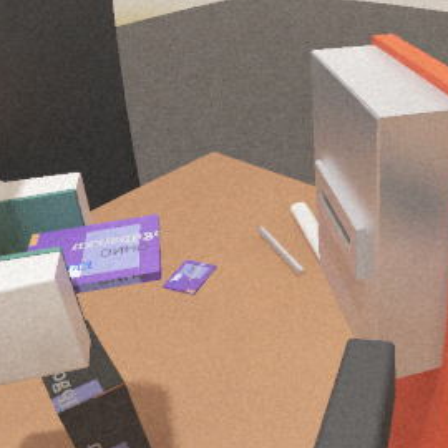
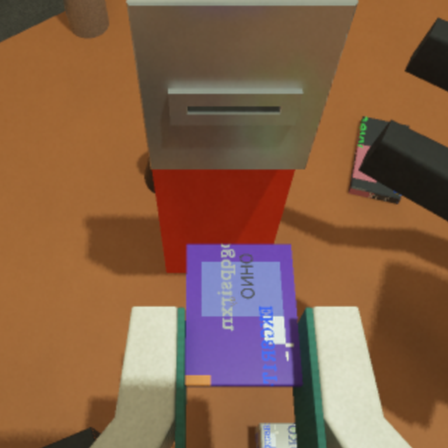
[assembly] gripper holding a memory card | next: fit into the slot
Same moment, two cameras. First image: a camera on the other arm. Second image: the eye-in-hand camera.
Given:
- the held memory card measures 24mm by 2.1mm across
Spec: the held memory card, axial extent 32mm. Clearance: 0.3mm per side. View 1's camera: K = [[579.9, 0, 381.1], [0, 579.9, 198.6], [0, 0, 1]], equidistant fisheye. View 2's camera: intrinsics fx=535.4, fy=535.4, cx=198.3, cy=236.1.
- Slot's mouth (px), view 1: (333, 215)
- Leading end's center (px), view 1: (159, 244)
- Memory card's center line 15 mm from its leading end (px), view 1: (94, 255)
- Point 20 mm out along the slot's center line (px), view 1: (247, 229)
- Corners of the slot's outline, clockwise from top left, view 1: (320, 187), (349, 238), (349, 248), (320, 196)
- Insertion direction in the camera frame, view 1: [0.94, -0.15, 0.30]
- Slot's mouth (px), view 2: (234, 110)
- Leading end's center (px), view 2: (238, 245)
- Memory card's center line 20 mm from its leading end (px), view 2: (241, 329)
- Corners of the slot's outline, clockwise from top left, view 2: (187, 106), (280, 106), (279, 113), (187, 113)
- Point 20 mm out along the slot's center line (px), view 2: (236, 173)
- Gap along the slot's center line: 39.9 mm
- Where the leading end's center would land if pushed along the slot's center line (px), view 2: (233, 110)
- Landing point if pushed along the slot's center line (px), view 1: (333, 215)
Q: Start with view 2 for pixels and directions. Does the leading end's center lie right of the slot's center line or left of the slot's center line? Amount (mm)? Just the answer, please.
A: 0.1 mm left
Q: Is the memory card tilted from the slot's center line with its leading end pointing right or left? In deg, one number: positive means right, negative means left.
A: 0
